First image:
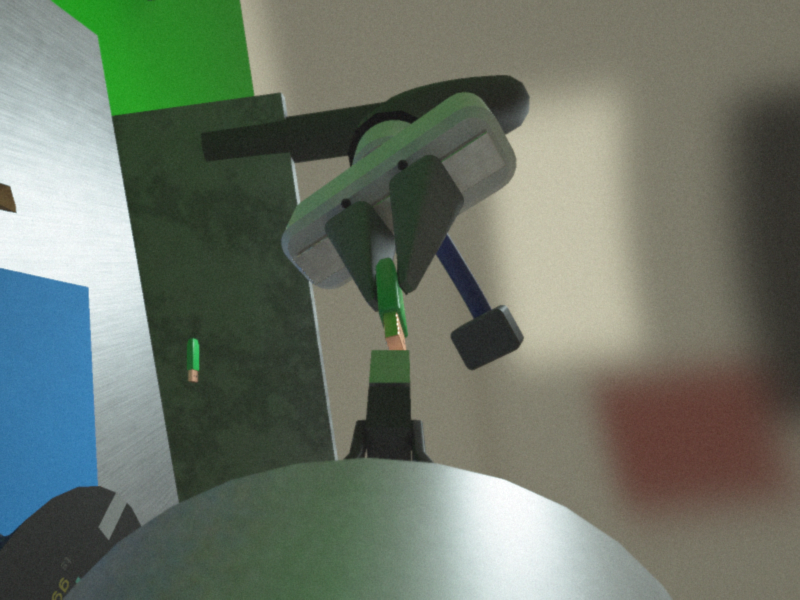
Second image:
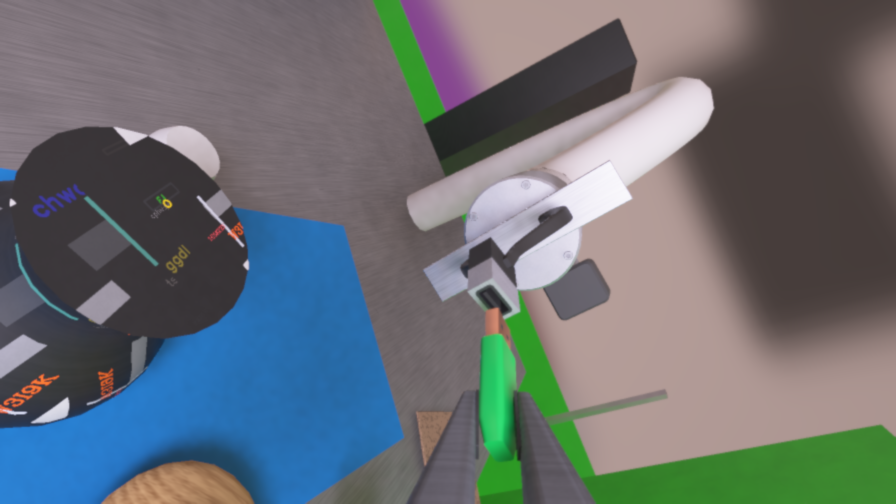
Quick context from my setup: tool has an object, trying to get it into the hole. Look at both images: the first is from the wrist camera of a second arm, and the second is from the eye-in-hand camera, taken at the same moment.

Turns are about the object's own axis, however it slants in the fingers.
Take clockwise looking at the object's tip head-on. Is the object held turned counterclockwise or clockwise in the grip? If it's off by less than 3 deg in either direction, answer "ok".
Clockwise

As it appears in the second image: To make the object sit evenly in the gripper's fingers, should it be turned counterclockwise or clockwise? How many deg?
Clockwise, 21 deg
